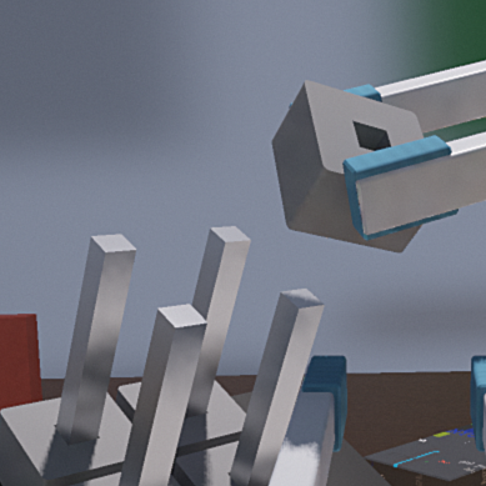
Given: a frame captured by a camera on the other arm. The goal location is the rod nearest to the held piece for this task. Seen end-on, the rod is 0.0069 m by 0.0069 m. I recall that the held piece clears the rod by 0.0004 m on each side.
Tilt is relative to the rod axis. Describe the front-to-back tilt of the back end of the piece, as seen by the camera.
Leaning toward the camera
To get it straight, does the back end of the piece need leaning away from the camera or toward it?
Away from the camera
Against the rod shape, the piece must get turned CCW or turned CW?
CCW
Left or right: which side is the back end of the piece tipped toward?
Right
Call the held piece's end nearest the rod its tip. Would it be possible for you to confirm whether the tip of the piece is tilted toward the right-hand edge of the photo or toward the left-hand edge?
It is tilted toward the left-hand edge.
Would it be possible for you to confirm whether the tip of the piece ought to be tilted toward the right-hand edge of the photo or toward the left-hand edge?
It ought to be tilted toward the right-hand edge.
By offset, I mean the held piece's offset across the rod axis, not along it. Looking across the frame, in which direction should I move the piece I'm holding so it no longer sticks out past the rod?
To the left.
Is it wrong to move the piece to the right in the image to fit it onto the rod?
Yes
